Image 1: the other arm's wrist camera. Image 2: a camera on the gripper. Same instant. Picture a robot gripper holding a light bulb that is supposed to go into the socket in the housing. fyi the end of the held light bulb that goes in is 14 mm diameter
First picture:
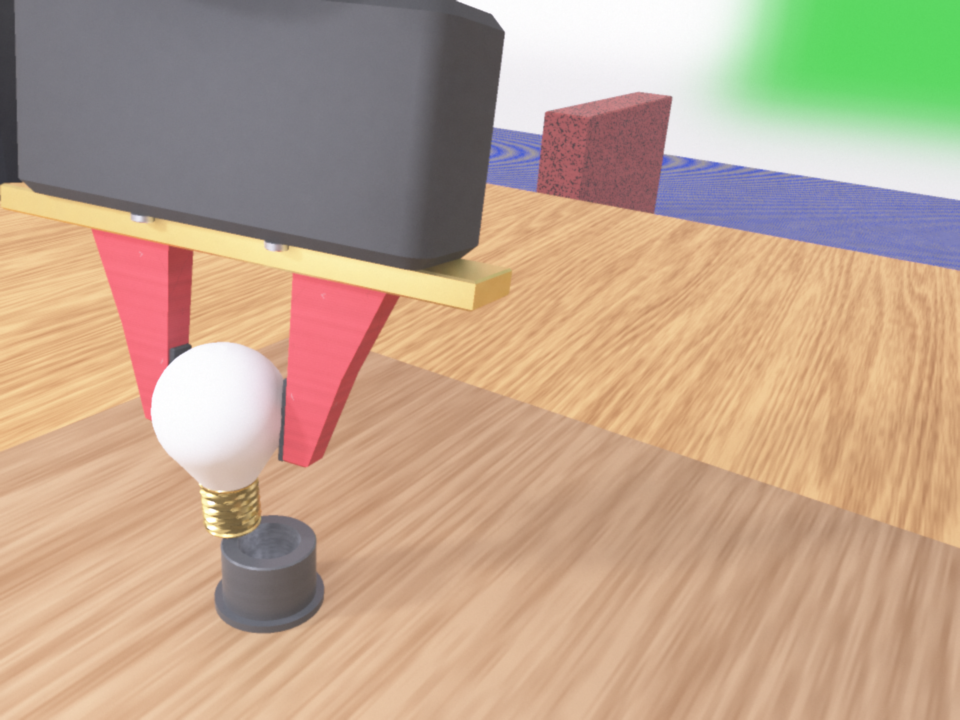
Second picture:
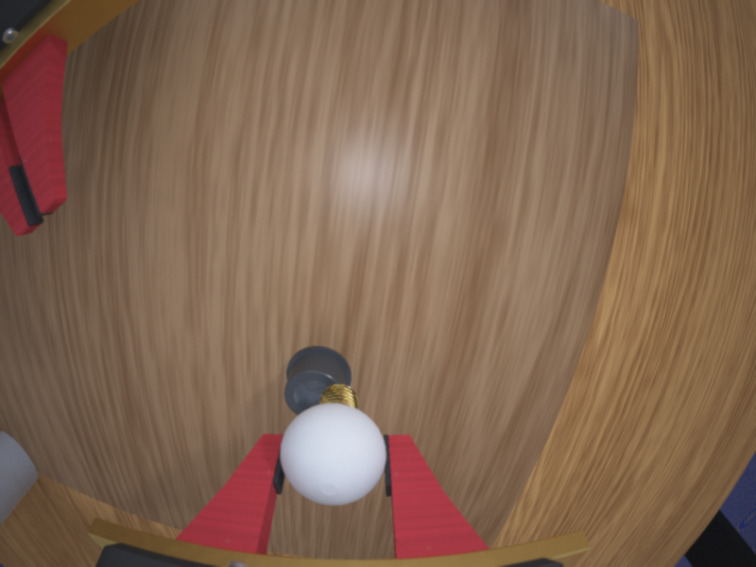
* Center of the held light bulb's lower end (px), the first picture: (233,522)
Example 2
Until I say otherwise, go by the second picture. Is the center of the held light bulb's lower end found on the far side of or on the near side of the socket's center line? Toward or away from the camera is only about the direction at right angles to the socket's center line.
Near side
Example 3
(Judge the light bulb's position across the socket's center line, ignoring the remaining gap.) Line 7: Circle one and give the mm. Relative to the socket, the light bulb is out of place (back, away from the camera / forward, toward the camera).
Forward, toward the camera, 3 mm
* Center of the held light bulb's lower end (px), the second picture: (339,399)
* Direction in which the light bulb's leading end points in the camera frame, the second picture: [-0.03, -0.23, 0.97]
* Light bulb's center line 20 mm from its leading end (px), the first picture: (226,453)
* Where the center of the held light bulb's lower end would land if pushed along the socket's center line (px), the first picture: (233,530)
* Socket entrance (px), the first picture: (269,540)
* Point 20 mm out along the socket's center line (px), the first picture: (267,469)
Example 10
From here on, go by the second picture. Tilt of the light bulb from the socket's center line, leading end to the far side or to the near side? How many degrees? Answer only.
3° to the far side
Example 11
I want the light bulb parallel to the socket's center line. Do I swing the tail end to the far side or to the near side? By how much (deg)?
3° to the far side
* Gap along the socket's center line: 2 mm
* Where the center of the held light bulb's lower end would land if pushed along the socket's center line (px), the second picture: (339,395)
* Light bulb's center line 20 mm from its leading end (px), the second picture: (335,431)
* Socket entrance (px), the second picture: (313,397)
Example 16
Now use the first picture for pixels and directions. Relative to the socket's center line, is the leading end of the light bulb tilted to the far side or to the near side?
Far side
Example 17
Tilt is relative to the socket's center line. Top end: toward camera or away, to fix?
away
